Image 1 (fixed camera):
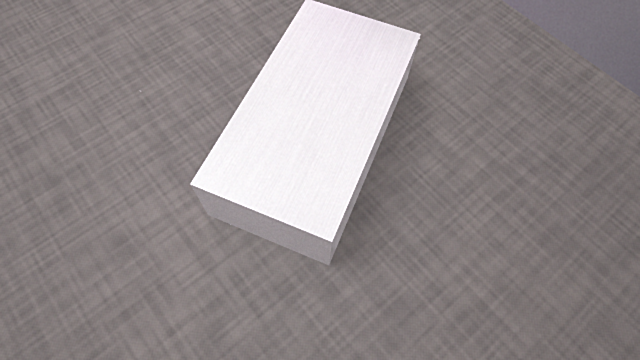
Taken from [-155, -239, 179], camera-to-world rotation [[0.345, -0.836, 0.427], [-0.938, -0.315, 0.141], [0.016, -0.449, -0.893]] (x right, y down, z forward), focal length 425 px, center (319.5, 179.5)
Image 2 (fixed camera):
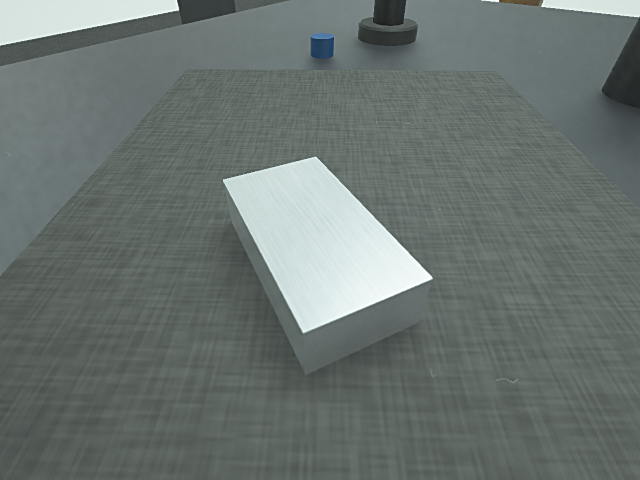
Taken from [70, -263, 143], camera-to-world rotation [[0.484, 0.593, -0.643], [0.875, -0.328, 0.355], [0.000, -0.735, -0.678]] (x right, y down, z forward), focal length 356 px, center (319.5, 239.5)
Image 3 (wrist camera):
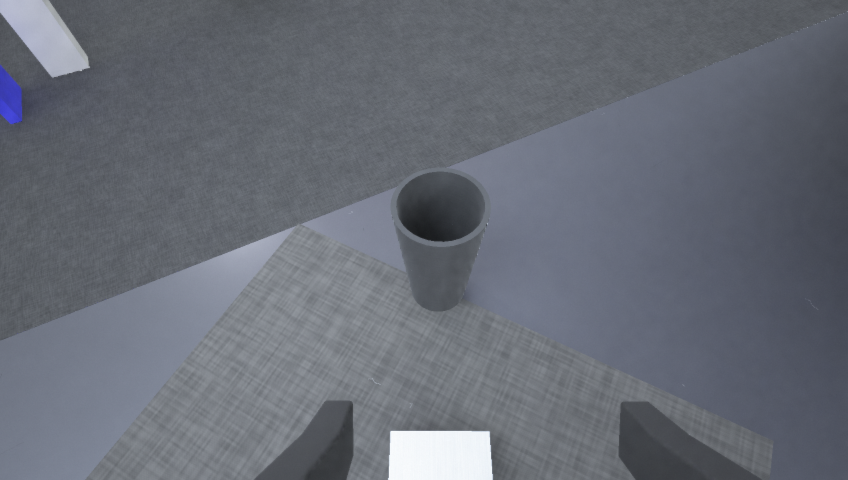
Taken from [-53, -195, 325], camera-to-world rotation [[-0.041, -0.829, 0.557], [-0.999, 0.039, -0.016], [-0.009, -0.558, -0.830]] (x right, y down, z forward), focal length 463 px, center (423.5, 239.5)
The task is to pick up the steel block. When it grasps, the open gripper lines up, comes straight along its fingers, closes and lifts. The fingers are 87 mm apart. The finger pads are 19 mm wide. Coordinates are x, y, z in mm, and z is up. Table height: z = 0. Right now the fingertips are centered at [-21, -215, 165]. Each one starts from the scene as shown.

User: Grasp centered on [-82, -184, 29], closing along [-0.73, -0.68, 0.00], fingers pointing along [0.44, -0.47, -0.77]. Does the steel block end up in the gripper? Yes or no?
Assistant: No

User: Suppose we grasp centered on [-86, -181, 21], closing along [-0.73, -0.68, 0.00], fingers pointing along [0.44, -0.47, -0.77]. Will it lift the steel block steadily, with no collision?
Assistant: No.
